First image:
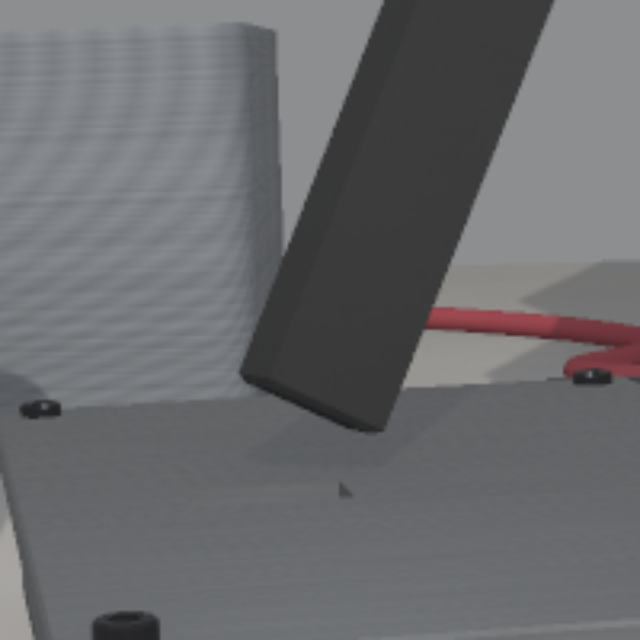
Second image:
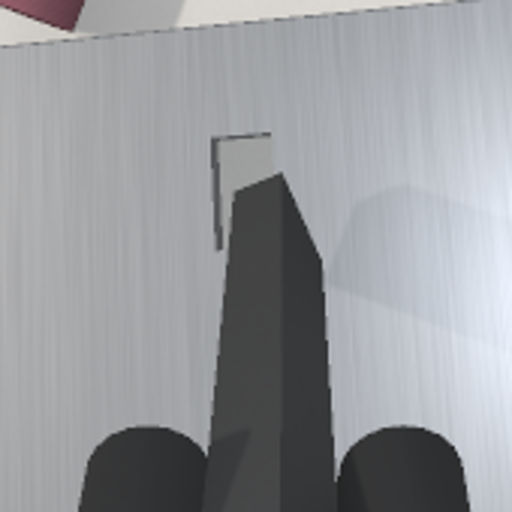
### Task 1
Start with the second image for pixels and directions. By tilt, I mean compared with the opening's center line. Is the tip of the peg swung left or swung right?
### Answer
It's swung left.

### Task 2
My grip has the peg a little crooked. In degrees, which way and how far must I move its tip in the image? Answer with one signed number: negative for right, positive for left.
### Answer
-10.3°

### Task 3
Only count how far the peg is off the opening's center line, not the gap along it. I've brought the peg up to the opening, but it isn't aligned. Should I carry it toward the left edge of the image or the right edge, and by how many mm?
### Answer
The left edge, 6.3 mm

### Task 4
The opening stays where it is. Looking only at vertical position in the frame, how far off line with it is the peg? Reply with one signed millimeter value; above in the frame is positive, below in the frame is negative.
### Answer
-4.8 mm

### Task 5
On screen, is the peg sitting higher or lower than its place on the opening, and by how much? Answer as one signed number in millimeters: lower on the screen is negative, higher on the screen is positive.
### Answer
-4.8 mm

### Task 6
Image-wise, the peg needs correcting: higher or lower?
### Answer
Higher

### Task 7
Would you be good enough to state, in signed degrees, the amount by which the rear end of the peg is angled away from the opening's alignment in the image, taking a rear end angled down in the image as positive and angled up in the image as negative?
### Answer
+24.7°

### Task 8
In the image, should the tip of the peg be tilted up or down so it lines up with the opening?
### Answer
down

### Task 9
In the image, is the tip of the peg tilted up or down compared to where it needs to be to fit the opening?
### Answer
up

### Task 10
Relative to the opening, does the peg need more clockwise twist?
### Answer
Yes.

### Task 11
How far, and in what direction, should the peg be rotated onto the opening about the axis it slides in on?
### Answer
17.0 degrees clockwise

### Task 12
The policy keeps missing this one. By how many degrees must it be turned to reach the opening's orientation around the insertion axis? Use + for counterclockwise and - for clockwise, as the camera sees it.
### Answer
-17.0°
